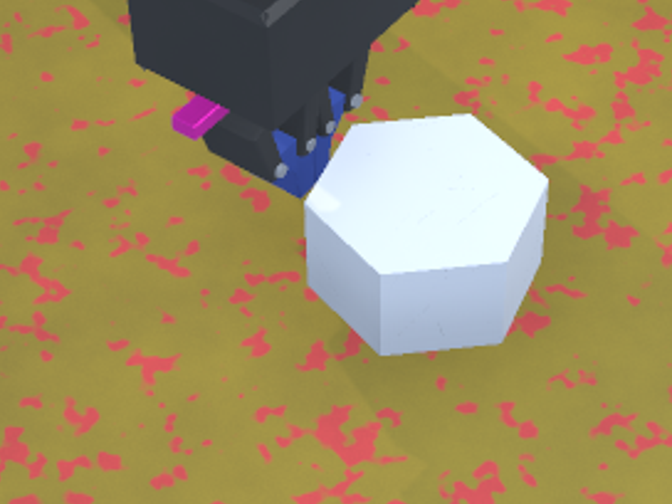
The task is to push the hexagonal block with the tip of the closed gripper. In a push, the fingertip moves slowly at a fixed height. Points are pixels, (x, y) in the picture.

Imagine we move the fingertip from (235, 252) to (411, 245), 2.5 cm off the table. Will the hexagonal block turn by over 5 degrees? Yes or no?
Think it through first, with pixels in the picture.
In the picture, it goes mostly right.
The center of mass is at (426, 233). Projected to the push's height, it's at (426, 219).
The push's line passes below the center of mass.
Pushing right, below the center of mass, turns it counterclockwise.
Answer: Yes
